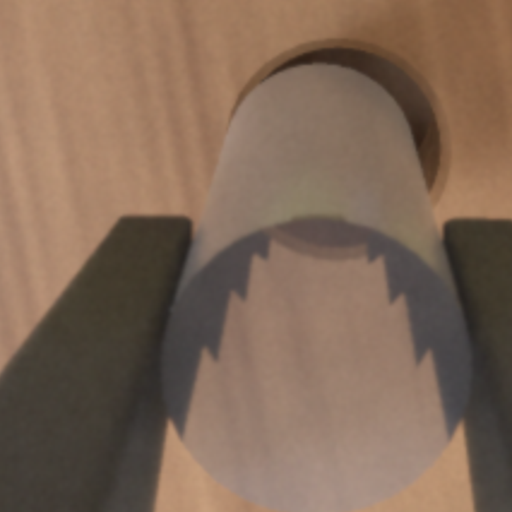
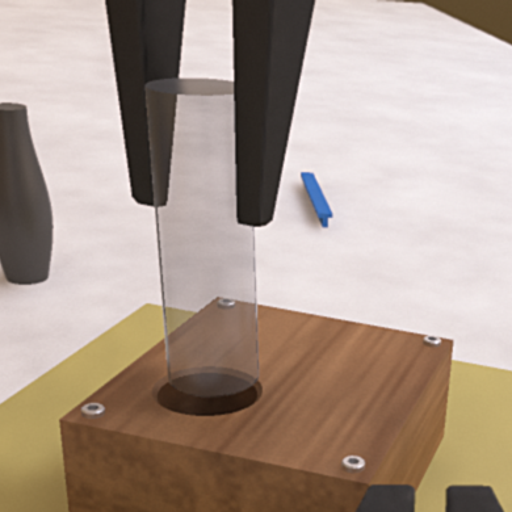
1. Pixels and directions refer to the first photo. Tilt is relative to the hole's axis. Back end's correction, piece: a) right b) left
b
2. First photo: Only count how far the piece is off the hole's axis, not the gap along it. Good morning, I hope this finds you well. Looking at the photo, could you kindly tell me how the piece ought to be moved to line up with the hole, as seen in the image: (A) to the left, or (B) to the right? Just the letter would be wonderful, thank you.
B
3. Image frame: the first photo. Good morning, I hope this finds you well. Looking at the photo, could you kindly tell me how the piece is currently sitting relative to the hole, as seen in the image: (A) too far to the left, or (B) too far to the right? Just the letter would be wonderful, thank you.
A
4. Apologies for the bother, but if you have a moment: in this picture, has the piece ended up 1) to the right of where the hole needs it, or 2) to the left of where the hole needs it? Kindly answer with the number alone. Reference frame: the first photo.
2
